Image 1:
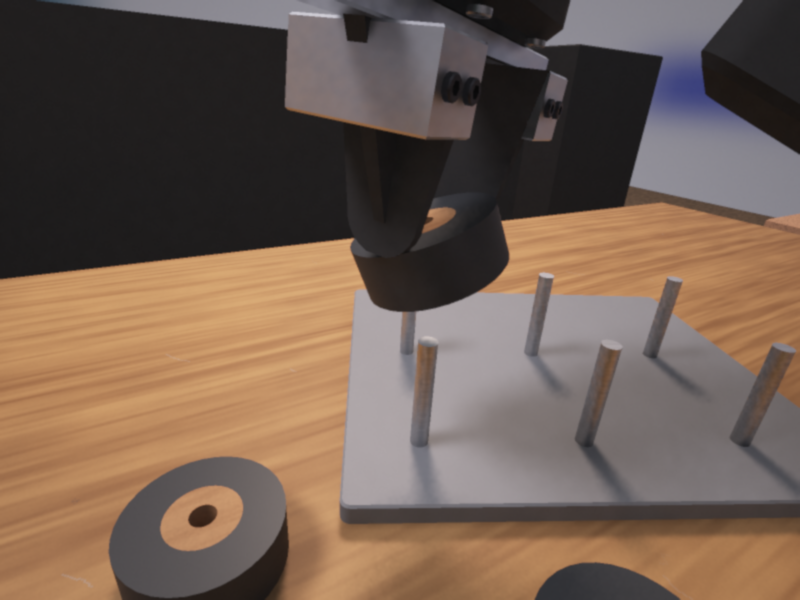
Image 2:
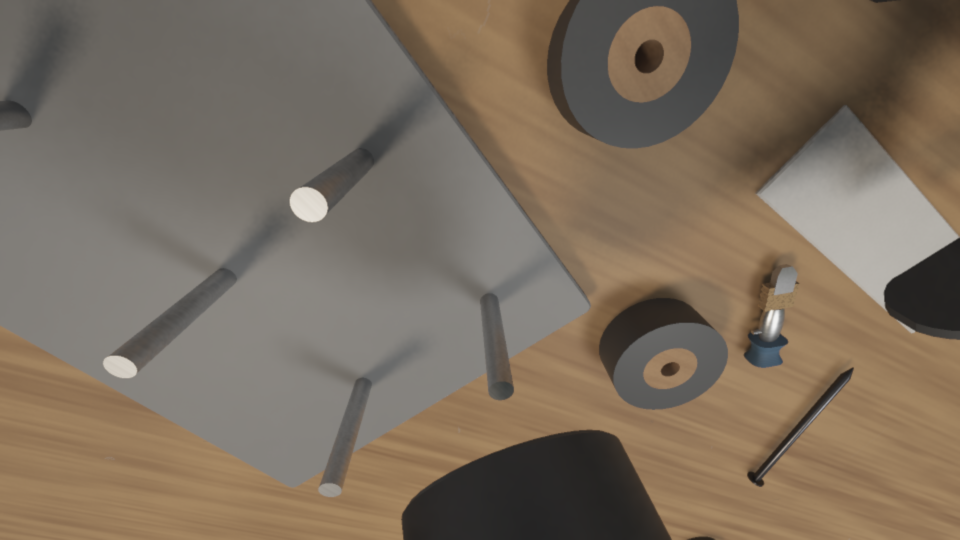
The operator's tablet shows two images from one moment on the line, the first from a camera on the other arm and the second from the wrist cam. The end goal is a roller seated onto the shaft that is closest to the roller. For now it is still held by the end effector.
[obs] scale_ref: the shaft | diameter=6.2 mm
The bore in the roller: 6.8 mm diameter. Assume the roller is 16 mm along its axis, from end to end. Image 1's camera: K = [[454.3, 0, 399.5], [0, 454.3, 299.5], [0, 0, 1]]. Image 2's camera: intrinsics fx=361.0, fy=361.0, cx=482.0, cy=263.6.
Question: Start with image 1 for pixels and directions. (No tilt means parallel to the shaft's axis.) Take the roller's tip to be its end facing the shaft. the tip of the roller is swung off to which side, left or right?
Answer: right

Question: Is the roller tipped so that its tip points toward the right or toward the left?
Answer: Its tip points toward the right.

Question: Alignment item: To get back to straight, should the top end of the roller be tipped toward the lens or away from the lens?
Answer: The top end should be tipped 4° away from the lens.

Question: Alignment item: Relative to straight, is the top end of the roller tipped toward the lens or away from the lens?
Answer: The top end is tipped 4° toward the lens.

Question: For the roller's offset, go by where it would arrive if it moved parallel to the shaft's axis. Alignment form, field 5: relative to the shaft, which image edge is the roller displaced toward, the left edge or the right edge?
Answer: Right edge

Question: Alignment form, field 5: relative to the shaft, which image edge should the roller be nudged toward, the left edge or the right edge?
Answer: Left edge
